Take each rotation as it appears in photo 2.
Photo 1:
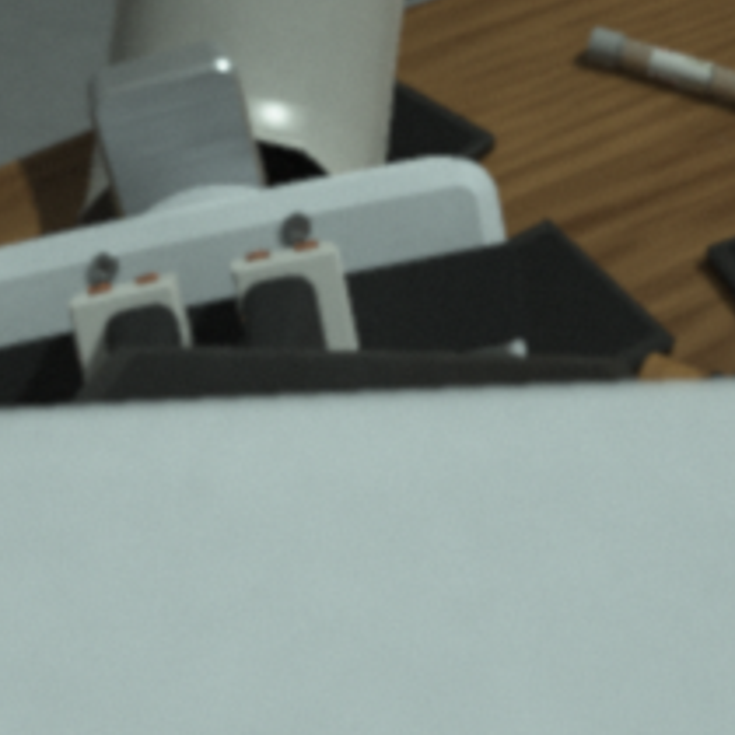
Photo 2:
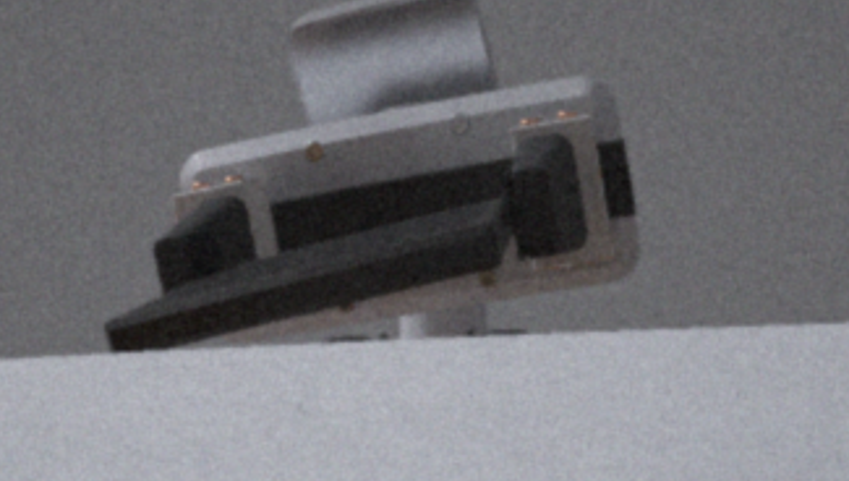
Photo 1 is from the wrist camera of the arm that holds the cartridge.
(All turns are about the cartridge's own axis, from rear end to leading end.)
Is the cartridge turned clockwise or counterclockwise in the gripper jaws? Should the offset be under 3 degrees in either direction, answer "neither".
Counterclockwise
